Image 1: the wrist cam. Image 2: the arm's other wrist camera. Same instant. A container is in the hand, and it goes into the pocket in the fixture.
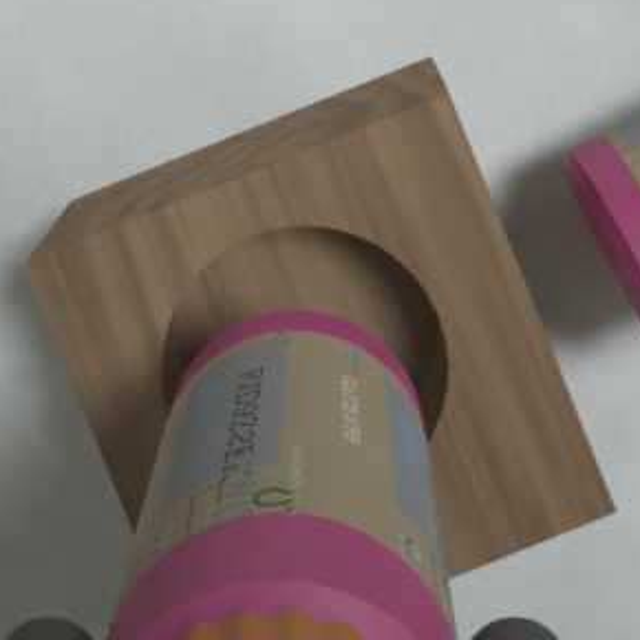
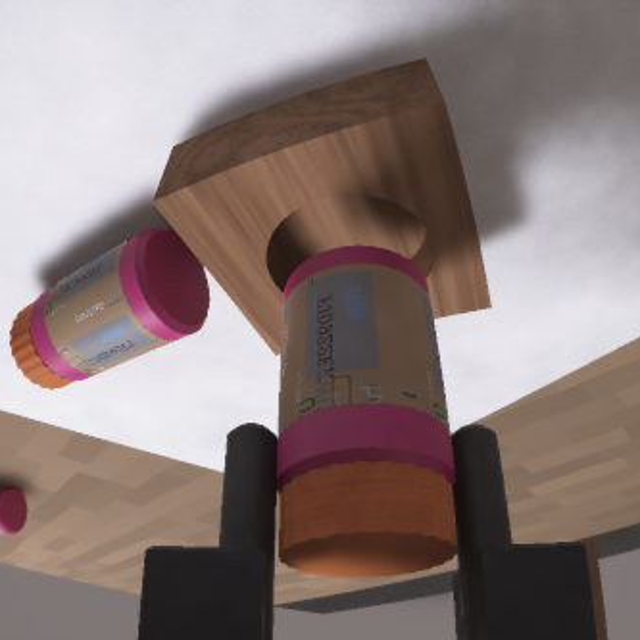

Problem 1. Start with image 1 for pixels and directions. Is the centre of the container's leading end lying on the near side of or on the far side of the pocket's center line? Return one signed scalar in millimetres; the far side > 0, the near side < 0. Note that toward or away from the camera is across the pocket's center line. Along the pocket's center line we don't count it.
1

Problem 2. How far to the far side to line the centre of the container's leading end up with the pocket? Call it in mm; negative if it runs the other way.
-1

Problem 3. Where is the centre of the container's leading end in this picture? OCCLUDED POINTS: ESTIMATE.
x=296, y=428

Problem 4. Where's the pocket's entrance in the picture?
x=305, y=369

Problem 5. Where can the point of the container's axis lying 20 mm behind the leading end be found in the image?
x=290, y=531

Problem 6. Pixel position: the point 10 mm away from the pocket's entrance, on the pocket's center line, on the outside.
x=303, y=408

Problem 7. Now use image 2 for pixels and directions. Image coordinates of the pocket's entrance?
x=350, y=261

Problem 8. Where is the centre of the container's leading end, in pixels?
x=356, y=292

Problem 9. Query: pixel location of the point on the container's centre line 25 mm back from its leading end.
x=361, y=378

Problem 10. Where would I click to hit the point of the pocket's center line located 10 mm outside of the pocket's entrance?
x=352, y=288

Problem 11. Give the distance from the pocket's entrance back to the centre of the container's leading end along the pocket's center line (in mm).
13

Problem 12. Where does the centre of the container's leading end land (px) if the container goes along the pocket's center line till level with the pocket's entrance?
x=354, y=257

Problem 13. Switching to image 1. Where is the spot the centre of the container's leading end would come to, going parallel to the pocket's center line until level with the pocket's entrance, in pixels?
x=299, y=377
